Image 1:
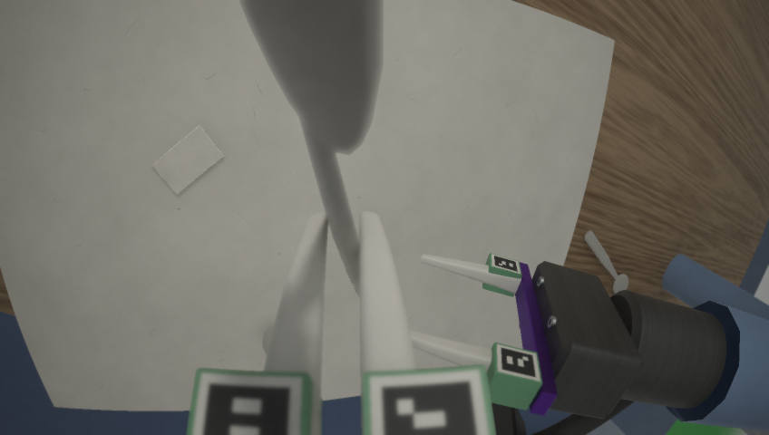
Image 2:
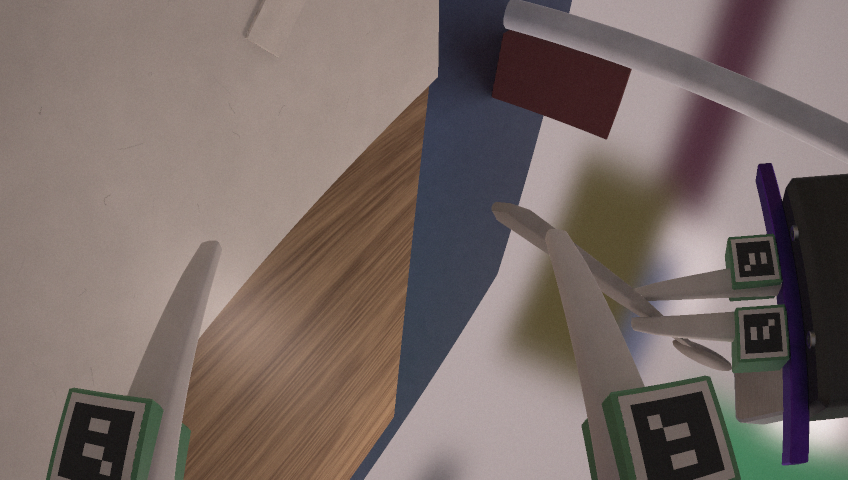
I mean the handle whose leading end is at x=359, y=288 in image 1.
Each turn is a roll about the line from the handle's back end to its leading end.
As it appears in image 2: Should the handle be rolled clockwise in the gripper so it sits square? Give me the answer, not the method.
No
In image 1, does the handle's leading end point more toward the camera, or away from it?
Away
